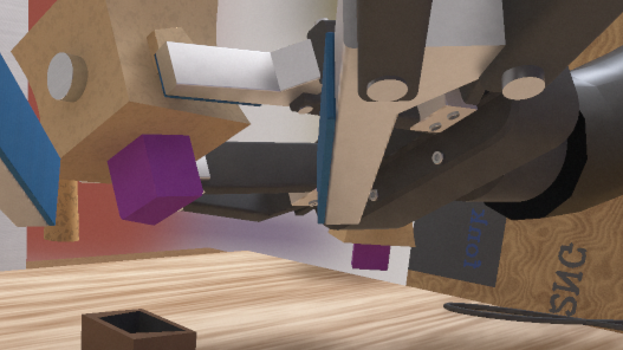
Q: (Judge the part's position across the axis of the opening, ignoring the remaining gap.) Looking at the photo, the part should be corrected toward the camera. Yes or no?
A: Yes
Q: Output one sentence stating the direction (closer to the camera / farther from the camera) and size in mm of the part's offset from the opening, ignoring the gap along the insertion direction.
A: The part is 7 mm farther from the camera.
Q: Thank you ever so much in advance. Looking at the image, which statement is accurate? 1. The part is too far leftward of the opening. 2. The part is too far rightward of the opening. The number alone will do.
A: 2
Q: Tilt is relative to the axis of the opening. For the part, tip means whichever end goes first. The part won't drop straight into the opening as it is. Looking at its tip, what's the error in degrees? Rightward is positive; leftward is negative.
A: +15°
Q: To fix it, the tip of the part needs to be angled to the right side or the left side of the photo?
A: It needs to be angled to the left side.
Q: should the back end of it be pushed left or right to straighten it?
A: right
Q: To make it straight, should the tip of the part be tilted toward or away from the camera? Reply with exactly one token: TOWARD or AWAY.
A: AWAY
